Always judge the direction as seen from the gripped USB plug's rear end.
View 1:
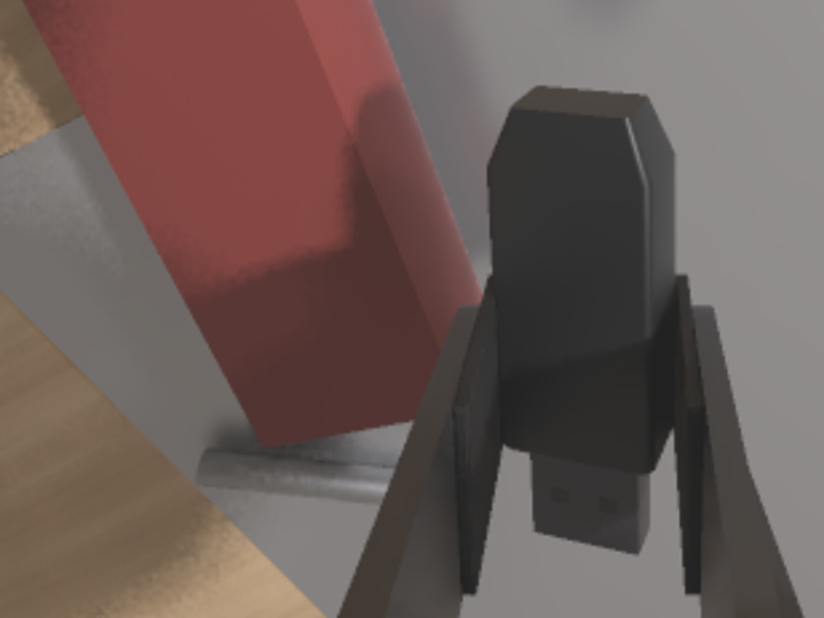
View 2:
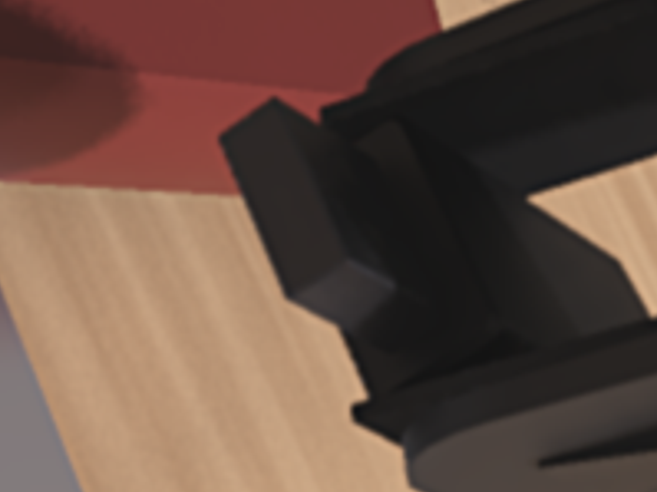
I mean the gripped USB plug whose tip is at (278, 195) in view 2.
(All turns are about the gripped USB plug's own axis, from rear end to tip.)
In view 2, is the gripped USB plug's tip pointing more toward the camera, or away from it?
Toward

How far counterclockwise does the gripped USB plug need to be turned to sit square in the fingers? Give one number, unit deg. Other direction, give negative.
17

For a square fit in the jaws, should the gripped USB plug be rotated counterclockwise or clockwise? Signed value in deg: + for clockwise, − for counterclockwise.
-17
